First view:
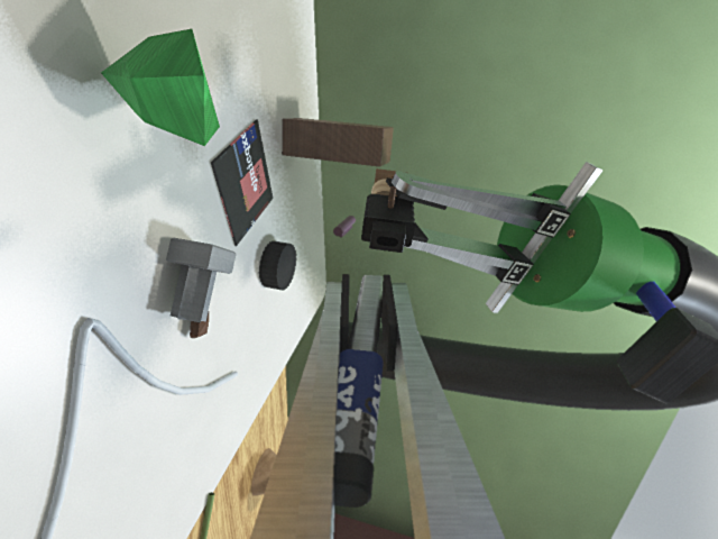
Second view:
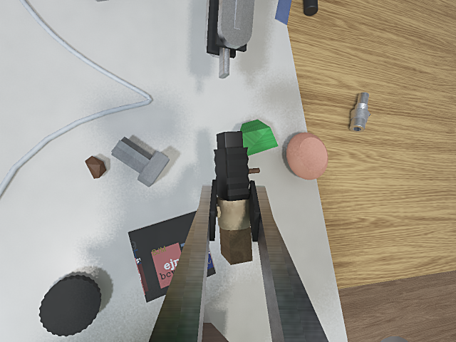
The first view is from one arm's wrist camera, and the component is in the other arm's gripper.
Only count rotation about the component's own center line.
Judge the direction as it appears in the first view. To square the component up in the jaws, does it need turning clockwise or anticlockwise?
clockwise
